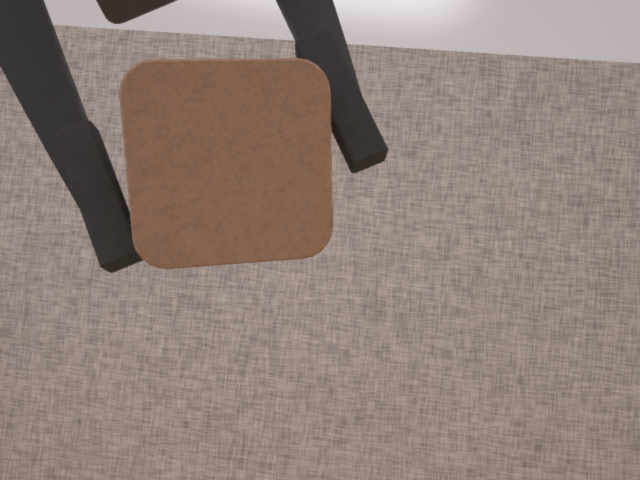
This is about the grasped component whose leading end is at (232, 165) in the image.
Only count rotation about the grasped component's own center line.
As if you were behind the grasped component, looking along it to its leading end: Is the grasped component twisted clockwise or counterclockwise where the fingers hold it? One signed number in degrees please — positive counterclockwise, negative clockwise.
19.4
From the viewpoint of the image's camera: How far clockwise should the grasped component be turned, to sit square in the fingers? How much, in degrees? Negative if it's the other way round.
-19.4
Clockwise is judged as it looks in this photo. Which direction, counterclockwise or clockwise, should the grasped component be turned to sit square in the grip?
counterclockwise
